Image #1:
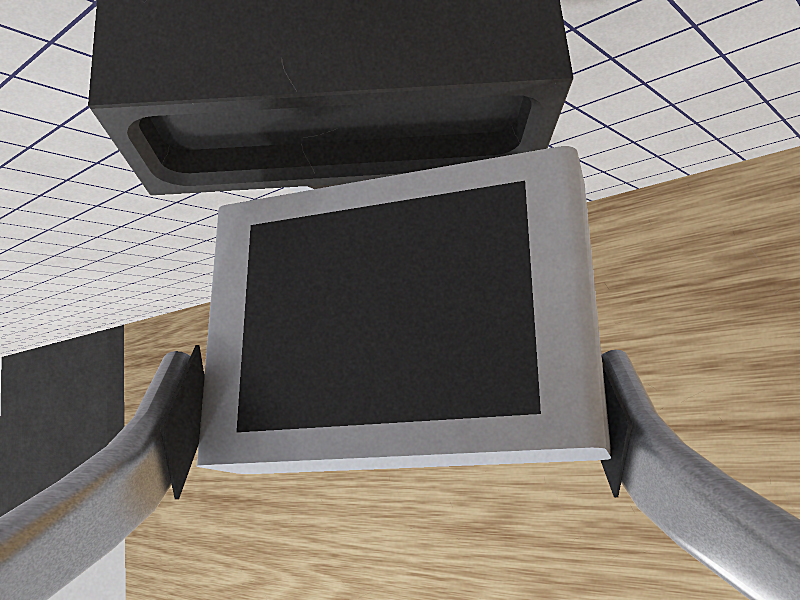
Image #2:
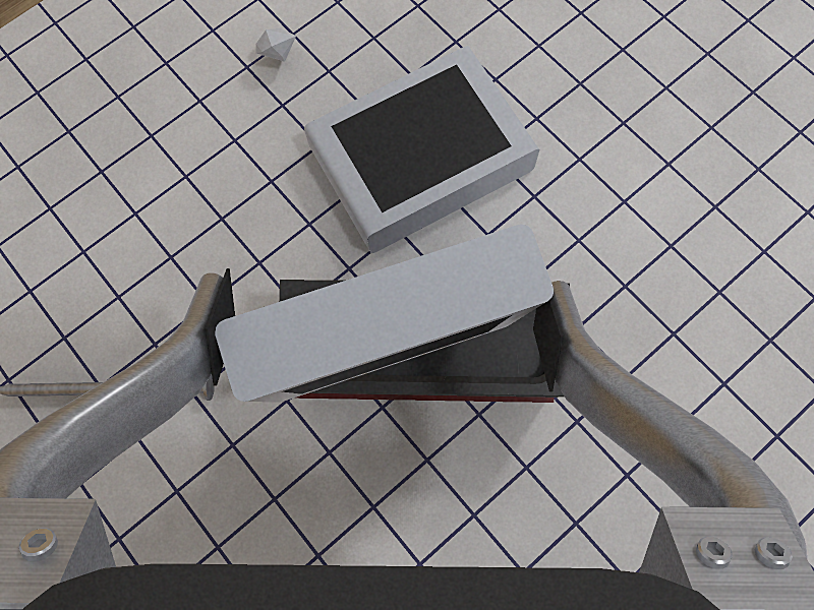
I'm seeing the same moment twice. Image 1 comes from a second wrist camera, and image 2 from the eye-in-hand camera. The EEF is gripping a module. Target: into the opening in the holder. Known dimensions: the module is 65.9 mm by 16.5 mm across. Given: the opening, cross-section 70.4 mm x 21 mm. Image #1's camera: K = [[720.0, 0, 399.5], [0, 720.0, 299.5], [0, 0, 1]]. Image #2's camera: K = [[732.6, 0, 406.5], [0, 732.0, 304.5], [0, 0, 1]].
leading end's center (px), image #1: [395, 198]
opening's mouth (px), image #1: [340, 144]
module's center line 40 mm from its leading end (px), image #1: [396, 419]
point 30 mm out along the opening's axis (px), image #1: [347, 295]
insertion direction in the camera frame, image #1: [-0.07, -0.94, 0.33]
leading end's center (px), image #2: [385, 333]
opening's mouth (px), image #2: [422, 337]
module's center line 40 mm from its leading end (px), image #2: [386, 315]
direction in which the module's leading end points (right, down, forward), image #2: [-0.03, 0.13, 0.99]
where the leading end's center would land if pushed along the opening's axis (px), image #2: [388, 337]
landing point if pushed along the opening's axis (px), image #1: [391, 140]
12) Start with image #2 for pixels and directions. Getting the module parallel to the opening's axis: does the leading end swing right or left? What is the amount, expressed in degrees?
right, 4°
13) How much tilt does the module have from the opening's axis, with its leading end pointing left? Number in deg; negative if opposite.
4
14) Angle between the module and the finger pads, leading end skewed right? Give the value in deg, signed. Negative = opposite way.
0
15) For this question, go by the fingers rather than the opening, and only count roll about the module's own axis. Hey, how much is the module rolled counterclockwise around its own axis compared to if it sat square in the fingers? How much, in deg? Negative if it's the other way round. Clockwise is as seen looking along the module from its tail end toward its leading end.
20
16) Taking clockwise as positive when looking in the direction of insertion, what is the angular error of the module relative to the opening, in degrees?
-20°
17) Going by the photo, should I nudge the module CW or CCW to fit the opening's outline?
Nudge it 20° CW.
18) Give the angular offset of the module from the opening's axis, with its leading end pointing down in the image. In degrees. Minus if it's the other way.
0
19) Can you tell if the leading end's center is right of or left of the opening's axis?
left
